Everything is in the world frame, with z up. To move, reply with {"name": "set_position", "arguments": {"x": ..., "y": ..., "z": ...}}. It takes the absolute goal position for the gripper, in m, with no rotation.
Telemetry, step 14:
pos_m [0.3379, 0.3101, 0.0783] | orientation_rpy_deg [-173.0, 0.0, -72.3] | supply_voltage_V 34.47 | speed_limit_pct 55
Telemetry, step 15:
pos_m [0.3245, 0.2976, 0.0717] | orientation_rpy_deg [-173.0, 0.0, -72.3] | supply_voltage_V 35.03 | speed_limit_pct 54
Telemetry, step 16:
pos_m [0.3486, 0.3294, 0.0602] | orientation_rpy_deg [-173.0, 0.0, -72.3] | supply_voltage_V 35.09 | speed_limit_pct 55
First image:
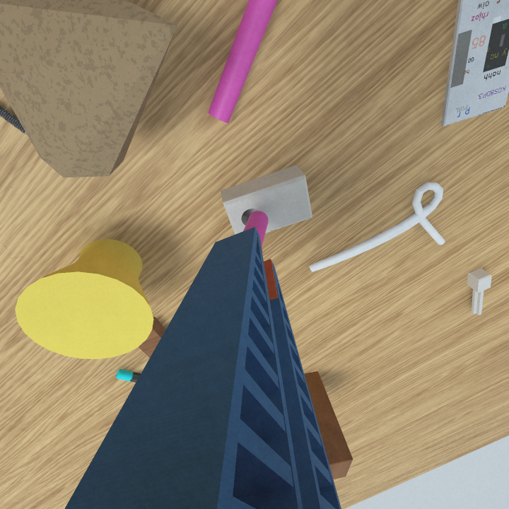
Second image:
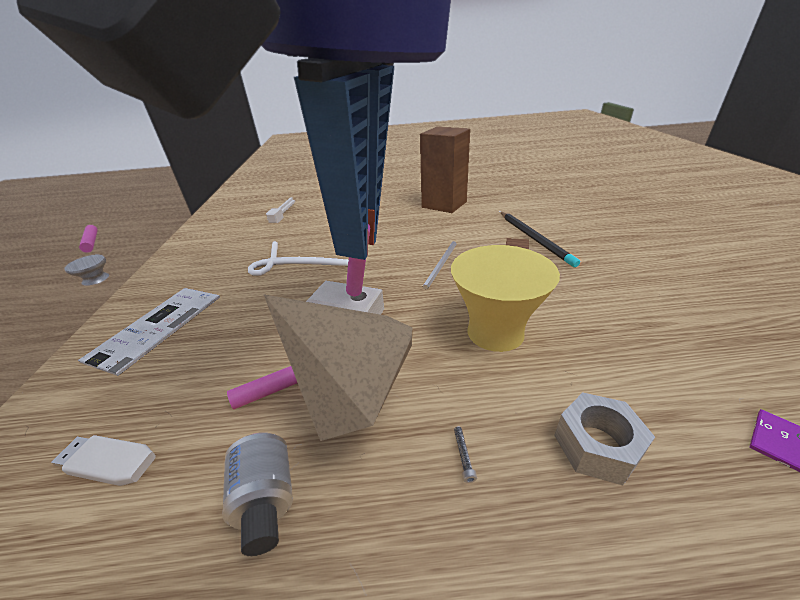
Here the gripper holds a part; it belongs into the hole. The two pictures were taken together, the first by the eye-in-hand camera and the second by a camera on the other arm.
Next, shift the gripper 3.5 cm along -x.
{"name": "set_position", "arguments": {"x": 0.3136, "y": 0.3294, "z": 0.0602}}
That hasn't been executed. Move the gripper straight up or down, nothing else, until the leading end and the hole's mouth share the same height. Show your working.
Now at [0.3486, 0.3294, 0.0602]
Move by [0.0000, 0.0000, -0.0040]
x: 0.3486 + 0.0000 = 0.3486
y: 0.3294 + 0.0000 = 0.3294
z: 0.0602 - 0.0040 = 0.0562
Answer: {"name": "set_position", "arguments": {"x": 0.3486, "y": 0.3294, "z": 0.0562}}
